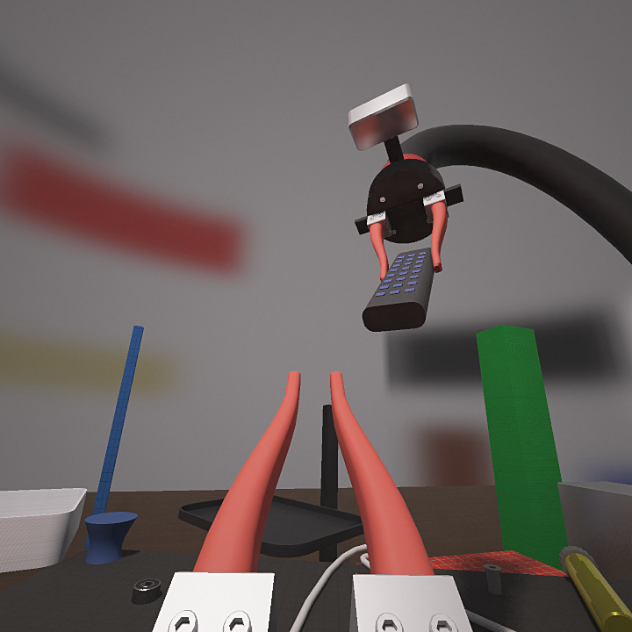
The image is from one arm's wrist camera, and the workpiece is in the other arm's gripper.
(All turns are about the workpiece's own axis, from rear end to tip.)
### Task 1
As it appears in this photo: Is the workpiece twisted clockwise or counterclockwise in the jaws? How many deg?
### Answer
Clockwise, 5°
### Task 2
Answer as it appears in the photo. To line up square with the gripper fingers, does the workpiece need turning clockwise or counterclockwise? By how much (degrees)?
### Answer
Counterclockwise, 5°
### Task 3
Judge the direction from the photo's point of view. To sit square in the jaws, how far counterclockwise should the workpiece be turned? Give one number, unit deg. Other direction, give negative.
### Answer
5
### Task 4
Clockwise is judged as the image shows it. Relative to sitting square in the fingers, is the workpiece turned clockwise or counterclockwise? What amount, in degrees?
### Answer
Clockwise, 5°
